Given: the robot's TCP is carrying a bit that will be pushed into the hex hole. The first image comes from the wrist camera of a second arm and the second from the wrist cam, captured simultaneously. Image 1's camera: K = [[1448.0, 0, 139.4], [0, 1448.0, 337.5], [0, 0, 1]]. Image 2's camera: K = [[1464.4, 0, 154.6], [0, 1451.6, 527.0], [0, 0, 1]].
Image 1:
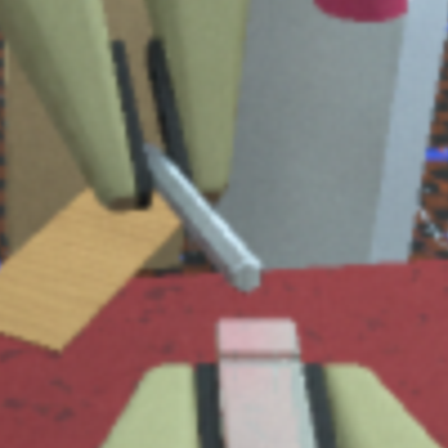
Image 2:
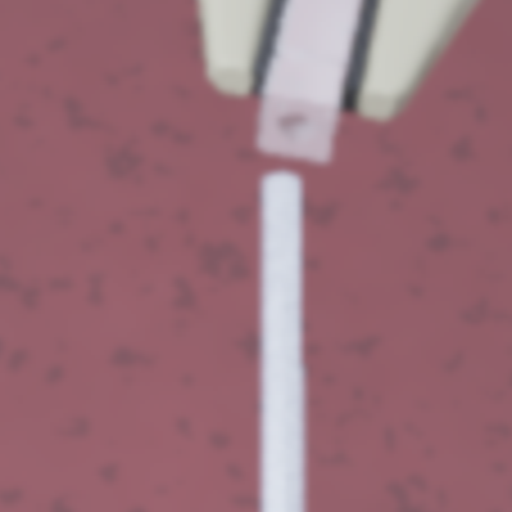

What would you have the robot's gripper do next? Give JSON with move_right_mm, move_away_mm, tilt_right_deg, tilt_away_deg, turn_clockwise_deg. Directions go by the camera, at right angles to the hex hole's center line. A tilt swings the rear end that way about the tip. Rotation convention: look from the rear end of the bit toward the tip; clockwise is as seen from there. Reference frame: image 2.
{"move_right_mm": 0.2, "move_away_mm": 3.1, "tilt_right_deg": -12, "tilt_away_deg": -9, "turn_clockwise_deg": 0}
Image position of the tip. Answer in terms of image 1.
(247, 277)
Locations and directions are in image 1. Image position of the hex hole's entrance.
(253, 357)
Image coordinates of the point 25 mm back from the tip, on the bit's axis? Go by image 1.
(193, 212)
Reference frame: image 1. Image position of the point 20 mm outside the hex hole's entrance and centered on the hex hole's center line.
(242, 262)
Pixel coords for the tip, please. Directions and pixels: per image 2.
(281, 182)
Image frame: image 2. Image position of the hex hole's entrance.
(296, 128)
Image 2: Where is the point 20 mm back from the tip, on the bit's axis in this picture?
(282, 358)
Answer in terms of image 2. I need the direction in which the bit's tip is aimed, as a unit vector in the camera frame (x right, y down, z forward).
[0.02, -0.94, 0.33]
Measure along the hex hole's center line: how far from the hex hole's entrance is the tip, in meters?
0.0108 m
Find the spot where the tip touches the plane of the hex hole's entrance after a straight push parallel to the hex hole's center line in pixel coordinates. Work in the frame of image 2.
(299, 107)
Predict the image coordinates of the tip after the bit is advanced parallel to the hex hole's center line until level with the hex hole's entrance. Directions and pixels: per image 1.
(254, 330)
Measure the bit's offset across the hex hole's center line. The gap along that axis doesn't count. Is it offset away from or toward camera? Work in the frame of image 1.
Toward
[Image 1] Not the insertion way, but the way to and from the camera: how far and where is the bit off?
3.1 mm too close to the camera
